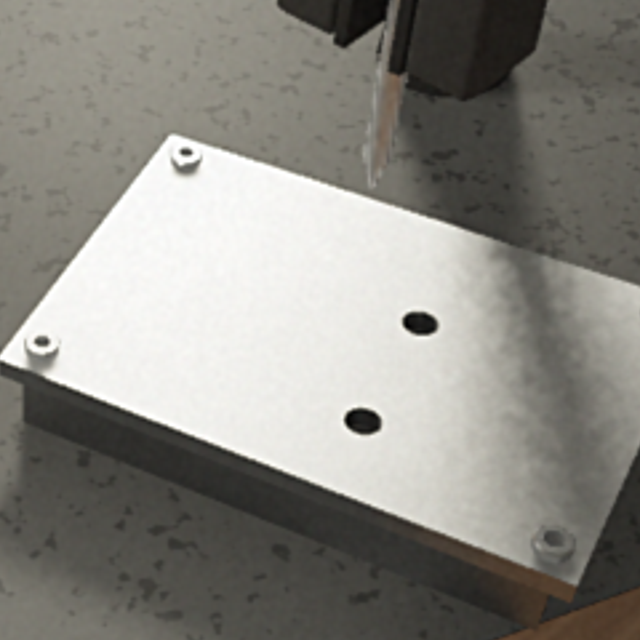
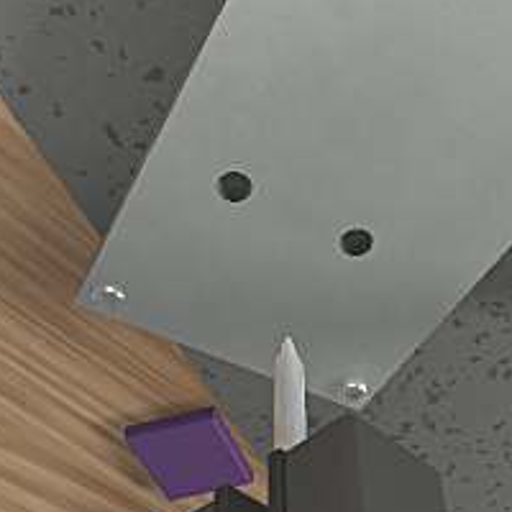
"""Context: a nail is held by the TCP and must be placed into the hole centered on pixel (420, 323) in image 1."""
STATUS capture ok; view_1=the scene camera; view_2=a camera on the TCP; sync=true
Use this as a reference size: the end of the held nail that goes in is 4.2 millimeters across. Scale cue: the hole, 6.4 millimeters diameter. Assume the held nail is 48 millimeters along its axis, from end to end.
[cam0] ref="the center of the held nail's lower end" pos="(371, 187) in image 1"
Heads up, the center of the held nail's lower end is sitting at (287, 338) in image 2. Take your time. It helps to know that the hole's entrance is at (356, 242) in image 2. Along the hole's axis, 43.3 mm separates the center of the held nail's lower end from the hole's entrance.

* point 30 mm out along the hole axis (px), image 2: (369, 352)
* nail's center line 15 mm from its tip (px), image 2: (289, 415)
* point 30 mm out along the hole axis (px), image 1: (448, 191)
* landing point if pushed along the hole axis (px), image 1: (337, 382)
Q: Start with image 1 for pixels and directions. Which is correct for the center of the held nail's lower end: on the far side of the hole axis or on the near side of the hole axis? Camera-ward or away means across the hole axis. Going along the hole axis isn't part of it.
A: near side
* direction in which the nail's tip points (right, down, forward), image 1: [0.07, 0.70, 0.71]
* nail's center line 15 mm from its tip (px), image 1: (385, 109)
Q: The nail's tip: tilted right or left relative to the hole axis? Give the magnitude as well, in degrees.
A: 0°
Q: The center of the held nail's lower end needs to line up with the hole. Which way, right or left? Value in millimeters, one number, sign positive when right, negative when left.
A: 11
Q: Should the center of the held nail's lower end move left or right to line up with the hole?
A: right
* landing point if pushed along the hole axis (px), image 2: (283, 171)
